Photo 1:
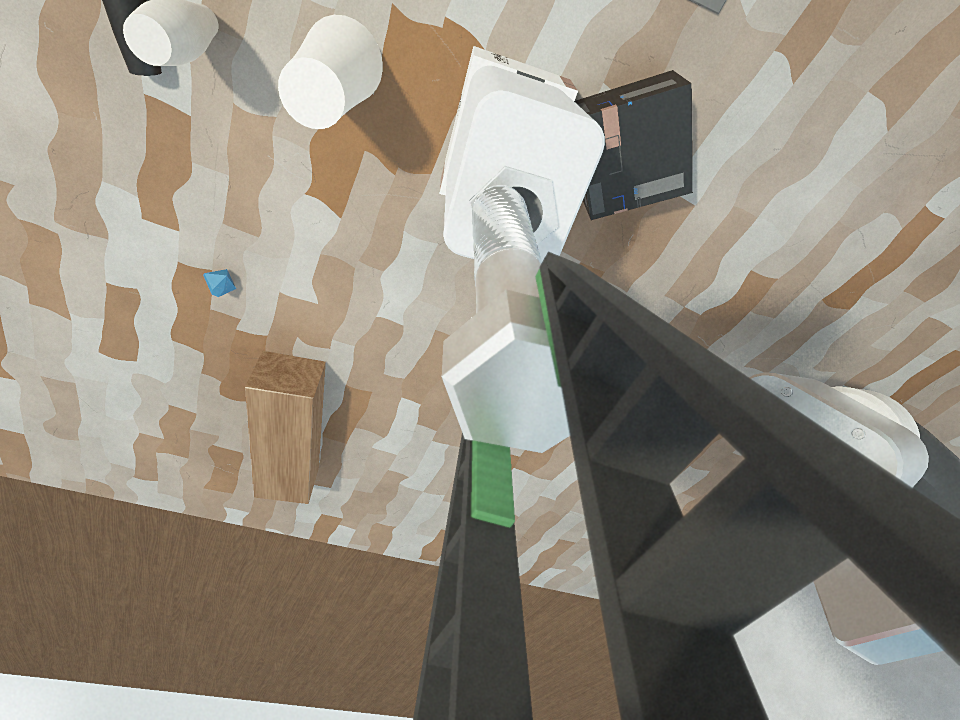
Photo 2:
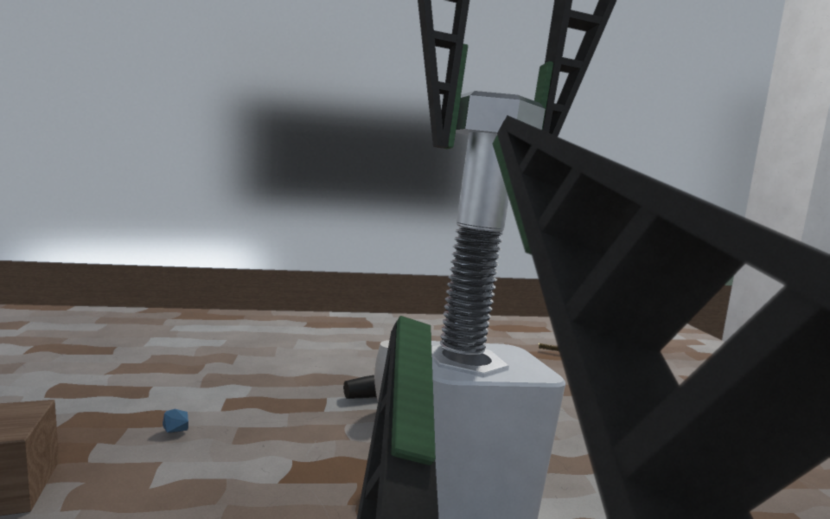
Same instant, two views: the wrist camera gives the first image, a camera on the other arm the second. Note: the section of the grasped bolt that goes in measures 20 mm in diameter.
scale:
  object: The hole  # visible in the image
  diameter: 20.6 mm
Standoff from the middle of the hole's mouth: 1 mm
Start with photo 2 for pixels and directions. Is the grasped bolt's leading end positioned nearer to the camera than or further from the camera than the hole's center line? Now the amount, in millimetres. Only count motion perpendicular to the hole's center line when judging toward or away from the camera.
Further, 6 mm
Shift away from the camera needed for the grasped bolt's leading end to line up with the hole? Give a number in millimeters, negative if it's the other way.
-6
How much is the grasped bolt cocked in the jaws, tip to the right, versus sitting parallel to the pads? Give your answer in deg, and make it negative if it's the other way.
1
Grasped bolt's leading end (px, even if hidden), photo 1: (498, 211)
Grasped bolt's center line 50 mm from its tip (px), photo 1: (509, 277)
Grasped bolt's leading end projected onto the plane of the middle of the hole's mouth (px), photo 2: (461, 350)
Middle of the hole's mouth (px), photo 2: (466, 356)
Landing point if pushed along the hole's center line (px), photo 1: (498, 209)
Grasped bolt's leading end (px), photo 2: (462, 347)
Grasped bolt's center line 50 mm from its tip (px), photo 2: (479, 230)
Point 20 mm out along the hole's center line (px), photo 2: (474, 309)
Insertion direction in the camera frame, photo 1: [-0.04, -0.59, 0.80]
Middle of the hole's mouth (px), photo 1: (514, 214)
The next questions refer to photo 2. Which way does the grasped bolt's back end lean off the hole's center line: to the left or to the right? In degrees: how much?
Left, 1°
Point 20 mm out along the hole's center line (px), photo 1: (520, 236)
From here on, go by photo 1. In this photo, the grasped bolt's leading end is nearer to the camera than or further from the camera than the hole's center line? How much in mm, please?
Nearer, 3 mm
